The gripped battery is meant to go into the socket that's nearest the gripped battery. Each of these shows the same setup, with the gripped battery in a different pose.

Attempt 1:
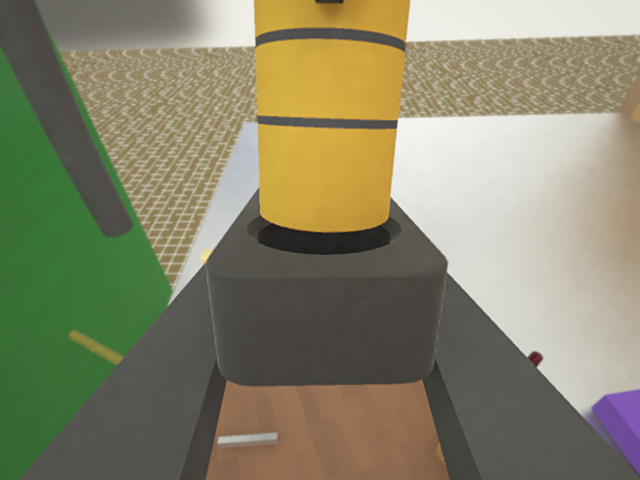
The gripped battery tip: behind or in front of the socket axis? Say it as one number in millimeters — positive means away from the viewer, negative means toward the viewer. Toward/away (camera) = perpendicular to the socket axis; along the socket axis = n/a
0.0
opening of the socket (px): (324, 224)
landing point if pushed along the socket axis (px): (324, 224)

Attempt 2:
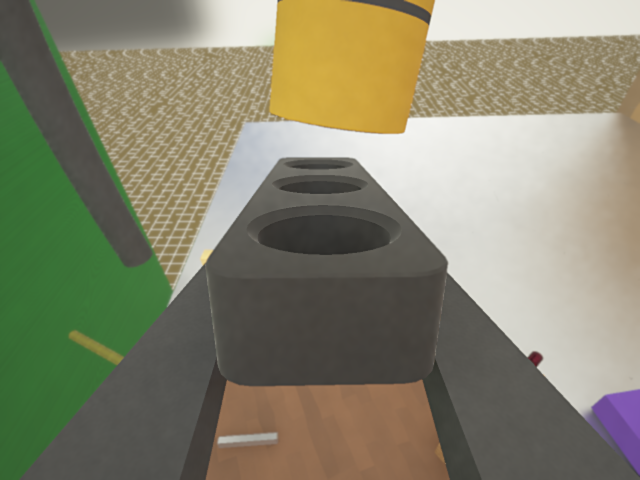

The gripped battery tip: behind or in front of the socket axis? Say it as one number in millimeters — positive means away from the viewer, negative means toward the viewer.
1.7
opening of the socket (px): (324, 224)
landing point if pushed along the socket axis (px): (335, 222)

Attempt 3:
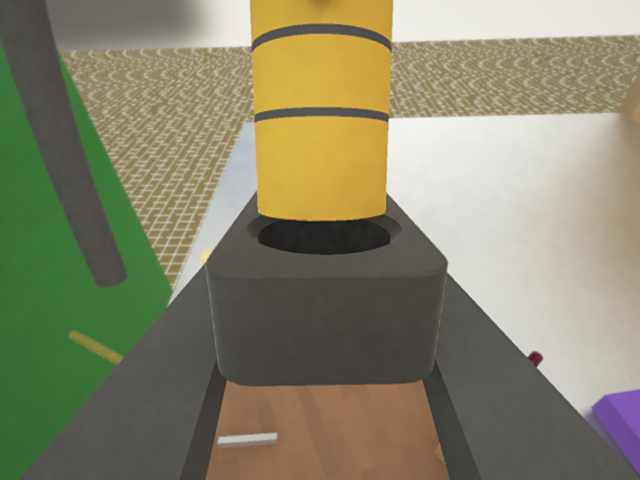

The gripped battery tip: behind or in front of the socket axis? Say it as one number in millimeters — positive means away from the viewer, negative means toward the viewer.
0.6
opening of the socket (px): (324, 224)
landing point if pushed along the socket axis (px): (321, 223)

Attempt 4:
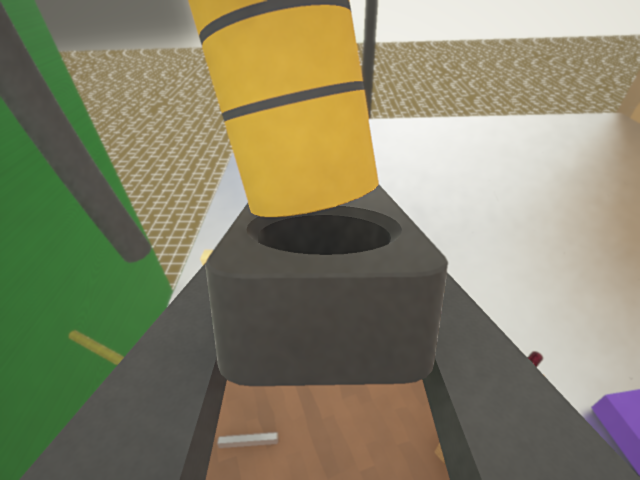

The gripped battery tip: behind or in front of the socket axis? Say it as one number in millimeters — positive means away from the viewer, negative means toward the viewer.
-0.4
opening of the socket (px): (324, 224)
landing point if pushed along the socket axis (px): (314, 225)

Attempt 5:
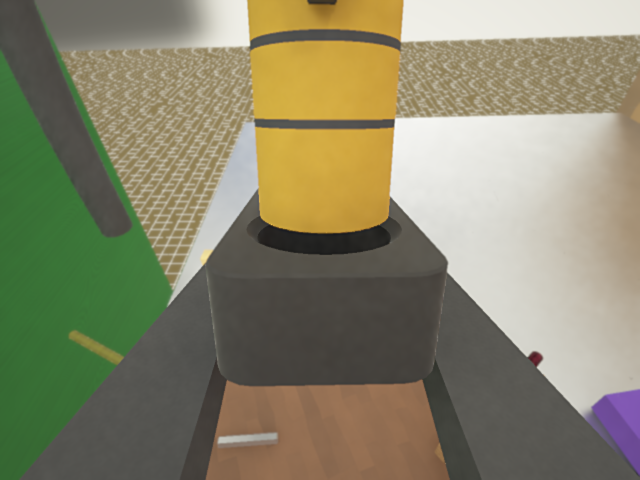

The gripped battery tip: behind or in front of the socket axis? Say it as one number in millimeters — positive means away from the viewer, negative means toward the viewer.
0.0
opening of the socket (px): (324, 224)
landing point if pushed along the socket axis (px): (324, 224)

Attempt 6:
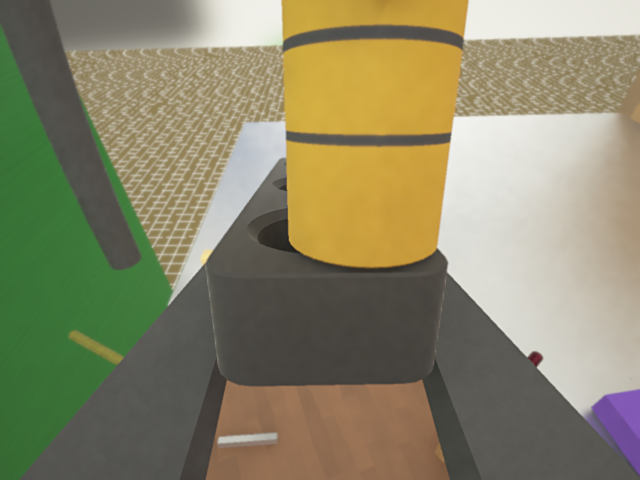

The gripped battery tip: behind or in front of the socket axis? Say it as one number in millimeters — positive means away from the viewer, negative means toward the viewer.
-9.6
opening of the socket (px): (324, 224)
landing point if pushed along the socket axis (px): (361, 242)

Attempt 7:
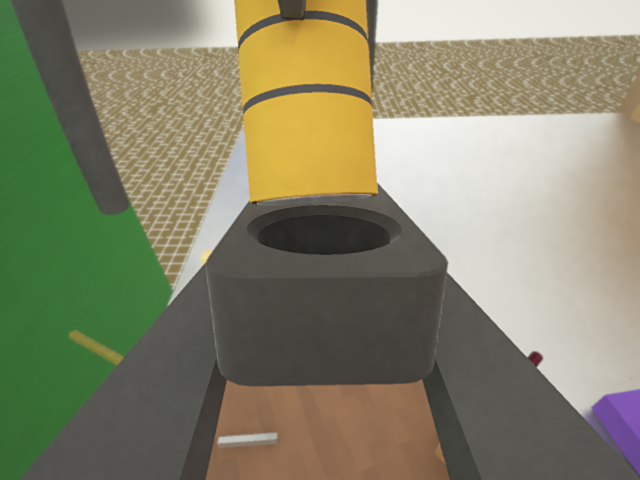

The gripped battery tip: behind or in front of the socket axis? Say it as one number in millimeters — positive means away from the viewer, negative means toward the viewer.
1.0
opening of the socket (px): (324, 224)
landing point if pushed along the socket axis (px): (314, 223)

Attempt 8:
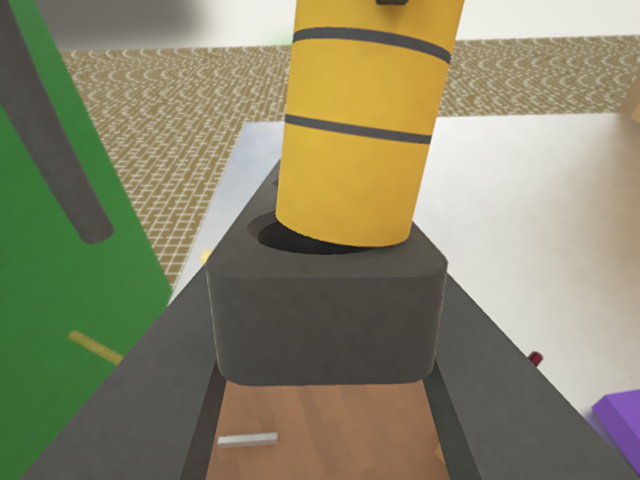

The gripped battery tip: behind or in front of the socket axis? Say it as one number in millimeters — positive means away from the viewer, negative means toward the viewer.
-3.5
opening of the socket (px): (324, 224)
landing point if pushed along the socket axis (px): (341, 230)
